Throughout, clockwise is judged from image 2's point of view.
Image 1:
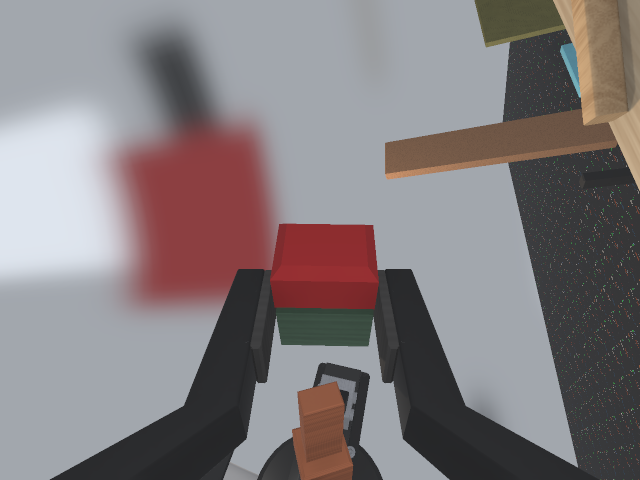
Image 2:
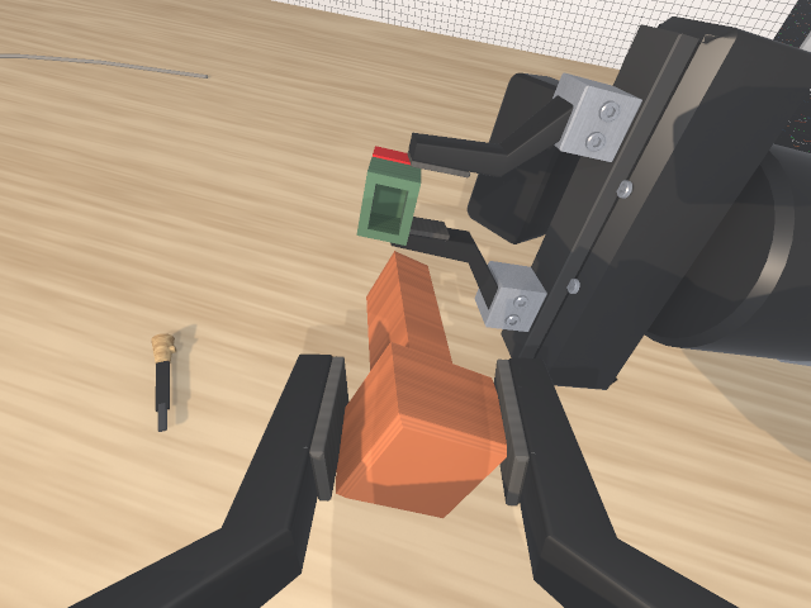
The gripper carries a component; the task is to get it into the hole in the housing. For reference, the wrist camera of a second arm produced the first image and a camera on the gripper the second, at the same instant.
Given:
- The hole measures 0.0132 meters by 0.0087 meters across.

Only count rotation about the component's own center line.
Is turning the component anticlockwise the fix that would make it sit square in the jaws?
Yes
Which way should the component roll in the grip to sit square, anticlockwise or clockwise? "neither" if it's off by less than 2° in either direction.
Anticlockwise
